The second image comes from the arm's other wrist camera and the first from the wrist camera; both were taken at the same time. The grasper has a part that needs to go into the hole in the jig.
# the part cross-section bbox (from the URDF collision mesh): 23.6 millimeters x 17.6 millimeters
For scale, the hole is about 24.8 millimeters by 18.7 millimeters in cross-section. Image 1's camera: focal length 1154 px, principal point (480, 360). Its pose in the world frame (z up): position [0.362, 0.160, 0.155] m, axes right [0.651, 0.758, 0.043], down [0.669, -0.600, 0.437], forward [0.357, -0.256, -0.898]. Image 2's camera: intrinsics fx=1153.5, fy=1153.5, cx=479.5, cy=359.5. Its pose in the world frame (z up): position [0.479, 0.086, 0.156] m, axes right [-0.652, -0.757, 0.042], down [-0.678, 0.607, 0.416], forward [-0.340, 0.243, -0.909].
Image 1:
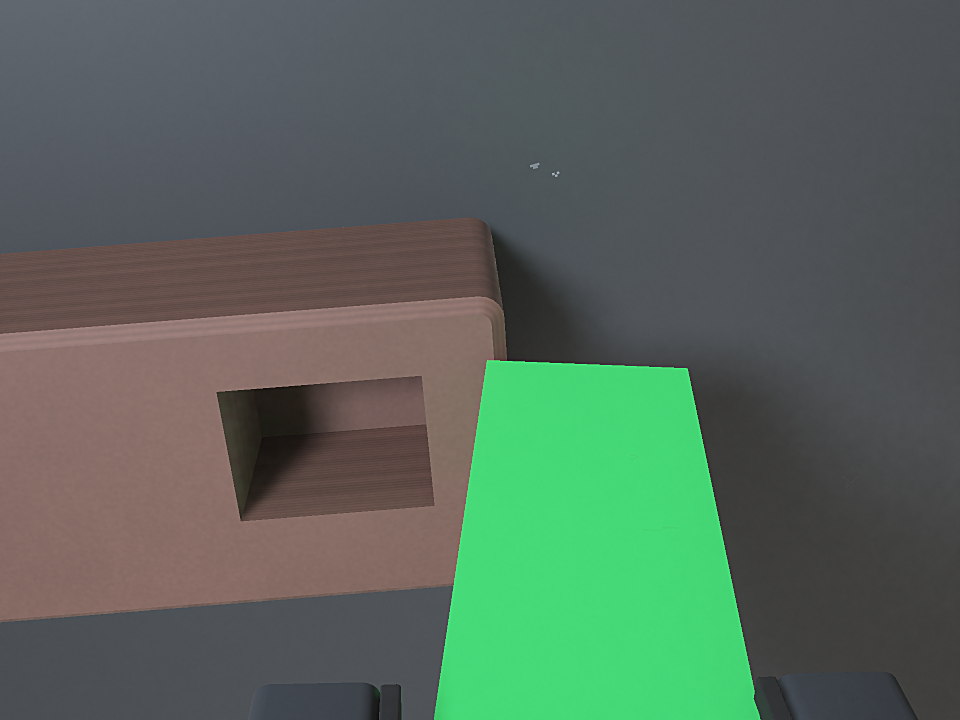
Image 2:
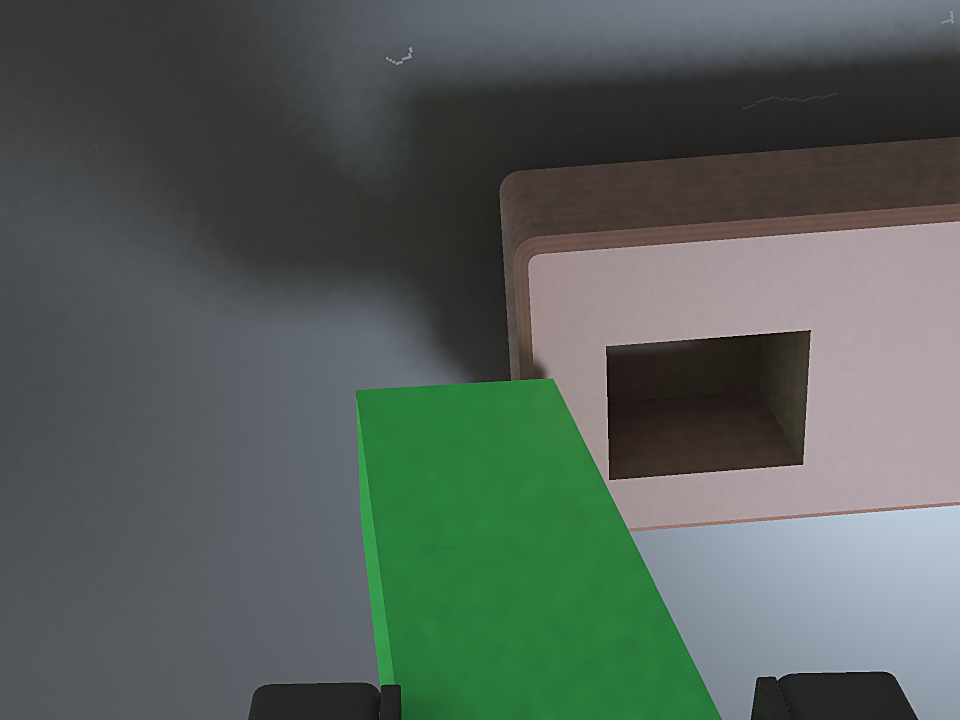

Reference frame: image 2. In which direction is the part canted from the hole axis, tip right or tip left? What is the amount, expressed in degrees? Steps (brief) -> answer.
Tip at (454, 444)
30 mm back along its center line: (494, 588)
If it were straight, that would be at (460, 589)
The difference has a component of 32.7 px right
At about 10.0 px/mm, that's 32.7 / 10.0 = 3.3 mm
Its back end leans asin(3.3 / 30) = 6° that way, so its tip points left
Answer: Left, 6°
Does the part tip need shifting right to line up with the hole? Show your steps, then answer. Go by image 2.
Tip at (454, 444), hole at (707, 407)
Gap along the axis ≈ 1.4 mm
Pushed straight in, it lands at (454, 438)
Its miss has a component of 253.1 px left
Scale that way ≈ 8.1 px/mm
Offset = 253.1 / 8.1 = 31.2 mm
Answer: Yes
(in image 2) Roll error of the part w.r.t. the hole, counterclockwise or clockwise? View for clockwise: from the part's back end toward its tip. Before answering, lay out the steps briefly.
Across its tip, its midline runs from (367, 450) to (539, 438)
Matched to the hole, that would run from (368, 455) to (539, 432)
So it's rolled about 4° clockwise
Answer: Clockwise
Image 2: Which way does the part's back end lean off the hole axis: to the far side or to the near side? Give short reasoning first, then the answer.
If it were straight, the part would be seen about 29° from end-on
It's seen about 30° from end-on
Its back end leans 30 - 29 = 1° to the far side, so its tip points to the near side
Answer: Far side
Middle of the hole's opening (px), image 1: (328, 450)
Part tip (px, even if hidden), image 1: (583, 424)
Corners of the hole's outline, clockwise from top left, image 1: (216, 391), (421, 375), (434, 505), (240, 521)
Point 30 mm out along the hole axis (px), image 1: (306, 602)
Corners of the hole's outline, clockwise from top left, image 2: (606, 346), (810, 330), (803, 464), (609, 480)
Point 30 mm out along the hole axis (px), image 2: (773, 543)
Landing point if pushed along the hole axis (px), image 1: (581, 418)
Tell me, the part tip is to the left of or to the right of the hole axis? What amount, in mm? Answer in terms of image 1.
Right, 31.4 mm
